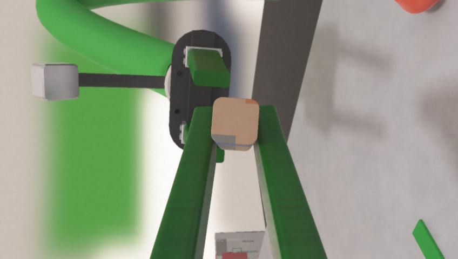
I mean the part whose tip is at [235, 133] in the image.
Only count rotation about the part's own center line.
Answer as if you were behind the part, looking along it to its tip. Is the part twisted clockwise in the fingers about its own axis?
Yes
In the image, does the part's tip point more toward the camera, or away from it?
Away
